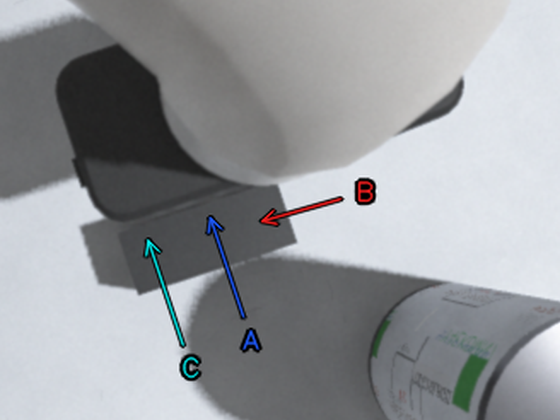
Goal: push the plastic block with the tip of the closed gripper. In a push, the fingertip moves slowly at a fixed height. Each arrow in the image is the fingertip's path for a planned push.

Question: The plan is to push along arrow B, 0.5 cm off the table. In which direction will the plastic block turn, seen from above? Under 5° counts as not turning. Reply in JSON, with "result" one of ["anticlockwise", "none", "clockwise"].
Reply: {"result": "none"}
